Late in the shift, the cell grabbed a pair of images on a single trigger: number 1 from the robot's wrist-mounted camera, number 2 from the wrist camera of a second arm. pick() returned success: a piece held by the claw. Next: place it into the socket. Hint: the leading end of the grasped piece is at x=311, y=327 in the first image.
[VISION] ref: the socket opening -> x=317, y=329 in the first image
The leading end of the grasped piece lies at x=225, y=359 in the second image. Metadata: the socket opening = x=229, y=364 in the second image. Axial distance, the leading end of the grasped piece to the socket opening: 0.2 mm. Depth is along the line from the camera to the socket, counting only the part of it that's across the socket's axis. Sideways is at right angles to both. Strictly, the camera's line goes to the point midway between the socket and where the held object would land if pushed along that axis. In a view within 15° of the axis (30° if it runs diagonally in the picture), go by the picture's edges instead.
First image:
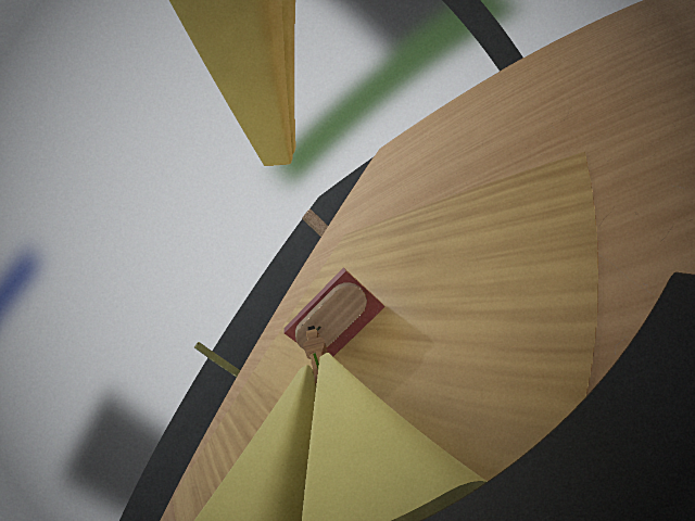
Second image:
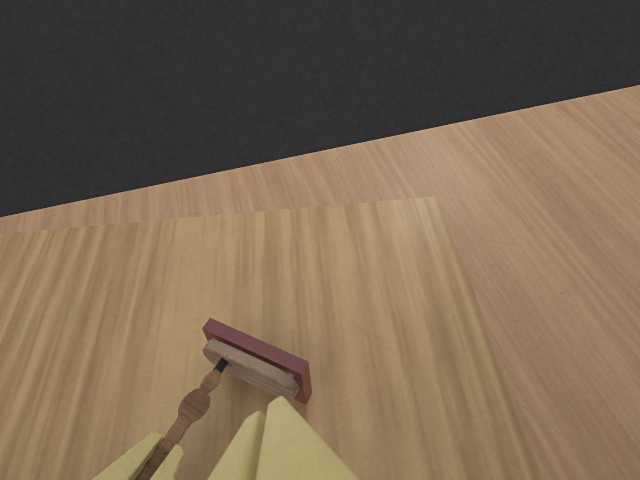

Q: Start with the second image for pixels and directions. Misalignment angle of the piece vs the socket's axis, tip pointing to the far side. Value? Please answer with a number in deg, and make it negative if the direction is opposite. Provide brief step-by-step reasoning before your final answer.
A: If it were straight, the piece would be seen about 73° from end-on
It's seen about 70° from end-on
Its back end leans 73 - 70 = 3° to the near side, so its tip points to the far side
Final answer: 3
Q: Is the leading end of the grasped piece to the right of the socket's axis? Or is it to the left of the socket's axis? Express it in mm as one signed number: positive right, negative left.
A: -2.9
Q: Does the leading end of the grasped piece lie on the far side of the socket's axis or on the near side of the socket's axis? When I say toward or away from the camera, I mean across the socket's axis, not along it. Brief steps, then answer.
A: The second image: tip at x=225, y=359, socket at x=229, y=364
The first image: tip at x=311, y=327, socket at x=317, y=329
Let g be the gap along the axis, d the offset away from the second image's camera, and s the offset to the right in the second image
s ≈ -2.9 mm
In the second image it looks -0.7 mm out along the axis: 0.96 g + 0.28 d = -0.7
In the first image it looks -2.1 mm out along the axis: 0.51 g + 0.85 d - 0.15 s = -2.1
Solving: g = 0.2 mm, d = -3.1 mm
Final answer: Near side
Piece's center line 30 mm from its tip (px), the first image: x=316, y=354
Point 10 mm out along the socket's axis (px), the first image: x=320, y=338
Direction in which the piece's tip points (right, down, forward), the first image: [-0.20, -0.23, 0.95]
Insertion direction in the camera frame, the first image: [-0.22, -0.28, 0.93]
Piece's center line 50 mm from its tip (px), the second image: x=155, y=462
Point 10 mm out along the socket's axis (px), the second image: x=217, y=383
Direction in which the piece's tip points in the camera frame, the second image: [0.43, -0.66, 0.62]
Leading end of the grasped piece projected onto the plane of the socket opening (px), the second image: x=225, y=359
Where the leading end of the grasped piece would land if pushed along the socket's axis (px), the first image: x=311, y=326
